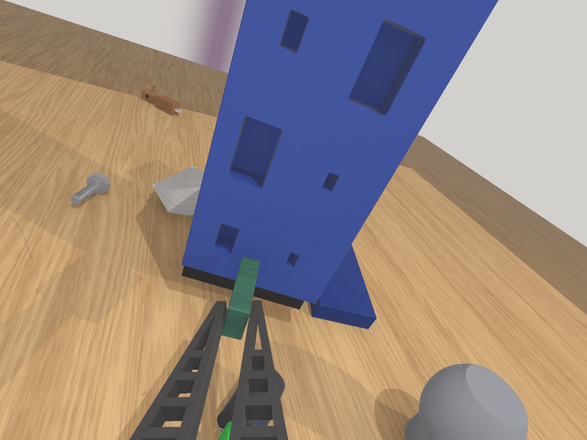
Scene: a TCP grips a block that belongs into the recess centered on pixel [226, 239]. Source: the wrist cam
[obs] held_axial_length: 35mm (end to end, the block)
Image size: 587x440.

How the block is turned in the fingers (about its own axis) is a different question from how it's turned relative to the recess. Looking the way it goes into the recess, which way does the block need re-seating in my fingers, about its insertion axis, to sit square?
Counterclockwise
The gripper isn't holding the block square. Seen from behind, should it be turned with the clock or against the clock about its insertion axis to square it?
It should be turned against the clock.
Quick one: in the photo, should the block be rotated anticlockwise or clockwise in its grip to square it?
It should be rotated anticlockwise in its grip.
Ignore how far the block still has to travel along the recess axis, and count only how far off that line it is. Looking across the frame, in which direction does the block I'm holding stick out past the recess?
To the right.
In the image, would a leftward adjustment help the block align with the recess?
Yes
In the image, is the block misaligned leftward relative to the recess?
No
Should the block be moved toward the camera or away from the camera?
toward the camera
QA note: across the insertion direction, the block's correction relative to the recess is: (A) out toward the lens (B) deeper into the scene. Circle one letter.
A
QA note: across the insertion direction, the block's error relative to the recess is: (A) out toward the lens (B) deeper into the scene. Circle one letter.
B
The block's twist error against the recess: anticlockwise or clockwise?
The twist error is anticlockwise.
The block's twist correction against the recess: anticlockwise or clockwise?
The twist correction is clockwise.
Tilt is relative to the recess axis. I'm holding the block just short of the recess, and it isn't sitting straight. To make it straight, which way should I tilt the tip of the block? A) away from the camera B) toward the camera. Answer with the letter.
B
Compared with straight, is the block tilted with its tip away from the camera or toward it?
It's tilted with its tip away from the camera.
